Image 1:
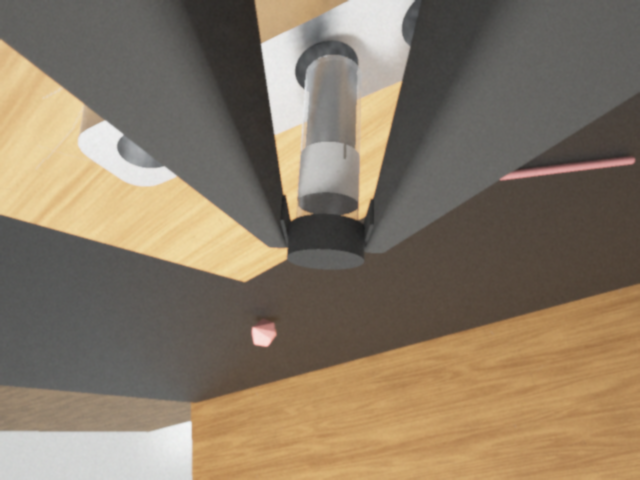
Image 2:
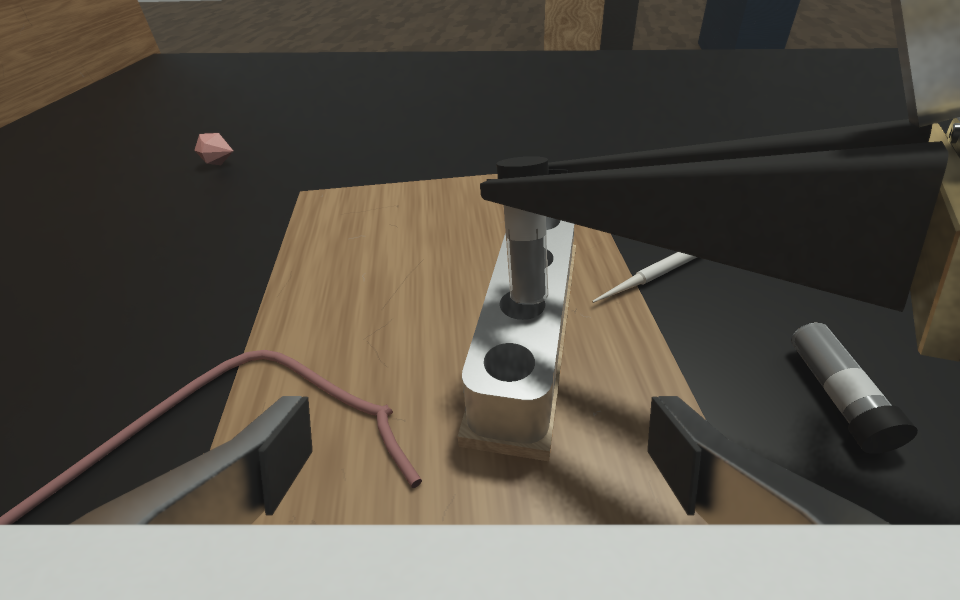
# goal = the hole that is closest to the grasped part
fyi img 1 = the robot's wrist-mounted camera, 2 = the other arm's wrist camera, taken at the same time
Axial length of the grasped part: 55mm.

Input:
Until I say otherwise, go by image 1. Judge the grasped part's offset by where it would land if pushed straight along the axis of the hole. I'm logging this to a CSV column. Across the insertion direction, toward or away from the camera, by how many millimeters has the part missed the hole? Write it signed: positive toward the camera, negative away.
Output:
3

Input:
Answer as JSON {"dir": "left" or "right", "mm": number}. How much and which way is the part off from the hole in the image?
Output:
{"dir": "right", "mm": 2}

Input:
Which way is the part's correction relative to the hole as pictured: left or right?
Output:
Left

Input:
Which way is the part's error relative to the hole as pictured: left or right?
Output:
Right

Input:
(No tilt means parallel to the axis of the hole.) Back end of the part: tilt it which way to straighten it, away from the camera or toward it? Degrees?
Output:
Toward the camera, 8°

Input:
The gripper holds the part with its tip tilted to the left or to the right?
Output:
The tip is tilted to the right.

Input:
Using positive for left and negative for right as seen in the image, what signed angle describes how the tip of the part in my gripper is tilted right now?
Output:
-14°

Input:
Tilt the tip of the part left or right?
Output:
Left
